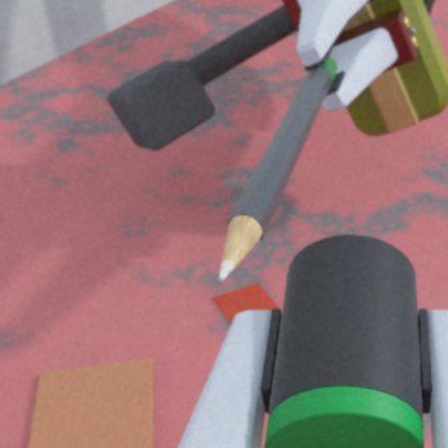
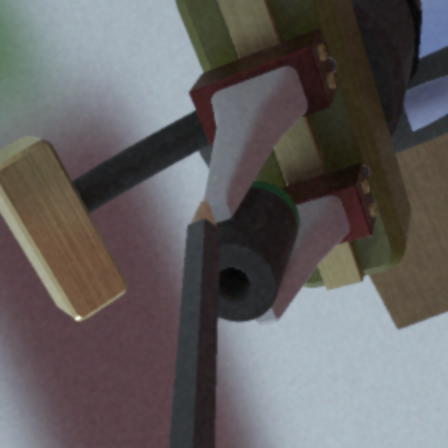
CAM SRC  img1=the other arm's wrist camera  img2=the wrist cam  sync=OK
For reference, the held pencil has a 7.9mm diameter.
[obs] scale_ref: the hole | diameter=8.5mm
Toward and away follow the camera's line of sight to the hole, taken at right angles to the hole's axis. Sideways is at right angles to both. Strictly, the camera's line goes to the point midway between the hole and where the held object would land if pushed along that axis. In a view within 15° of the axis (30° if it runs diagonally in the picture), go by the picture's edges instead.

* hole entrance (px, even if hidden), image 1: (351, 279)
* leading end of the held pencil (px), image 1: (221, 278)
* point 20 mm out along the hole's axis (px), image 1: (355, 203)
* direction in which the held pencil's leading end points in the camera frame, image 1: [-0.09, 0.55, -0.83]
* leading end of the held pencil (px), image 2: (204, 197)
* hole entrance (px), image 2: (232, 284)
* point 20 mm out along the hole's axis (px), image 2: (213, 329)
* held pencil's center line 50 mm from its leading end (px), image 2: (197, 327)
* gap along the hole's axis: 4 mm
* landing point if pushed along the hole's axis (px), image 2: (209, 188)
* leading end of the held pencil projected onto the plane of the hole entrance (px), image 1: (217, 297)
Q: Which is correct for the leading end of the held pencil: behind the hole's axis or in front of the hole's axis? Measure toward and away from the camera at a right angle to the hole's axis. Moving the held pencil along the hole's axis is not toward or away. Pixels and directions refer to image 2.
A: in front
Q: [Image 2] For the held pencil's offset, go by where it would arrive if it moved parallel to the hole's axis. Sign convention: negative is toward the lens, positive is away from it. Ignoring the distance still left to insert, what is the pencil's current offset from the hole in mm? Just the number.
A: -20
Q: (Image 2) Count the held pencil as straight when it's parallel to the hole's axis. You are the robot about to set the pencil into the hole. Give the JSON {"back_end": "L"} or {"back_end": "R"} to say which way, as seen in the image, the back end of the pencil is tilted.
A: {"back_end": "R"}
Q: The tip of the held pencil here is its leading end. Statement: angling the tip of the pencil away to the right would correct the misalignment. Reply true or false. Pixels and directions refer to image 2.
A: true
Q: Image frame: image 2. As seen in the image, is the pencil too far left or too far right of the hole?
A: Too far left
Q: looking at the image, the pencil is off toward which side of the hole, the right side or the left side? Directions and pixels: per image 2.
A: the left side
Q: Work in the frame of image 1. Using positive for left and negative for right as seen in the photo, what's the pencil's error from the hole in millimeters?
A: +23 mm
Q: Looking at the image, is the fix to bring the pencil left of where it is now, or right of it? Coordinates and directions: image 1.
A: The fix is to bring it right.
